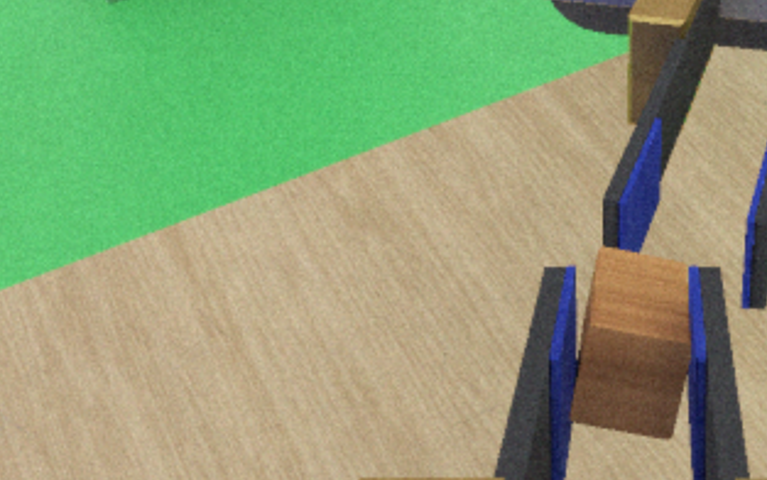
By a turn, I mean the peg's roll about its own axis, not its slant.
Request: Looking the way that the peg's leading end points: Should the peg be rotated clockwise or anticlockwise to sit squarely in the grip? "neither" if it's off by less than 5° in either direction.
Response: anticlockwise

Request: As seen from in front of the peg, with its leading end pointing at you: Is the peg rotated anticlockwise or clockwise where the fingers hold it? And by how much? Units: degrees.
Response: 11.4° anticlockwise

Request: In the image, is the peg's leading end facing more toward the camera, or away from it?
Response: away
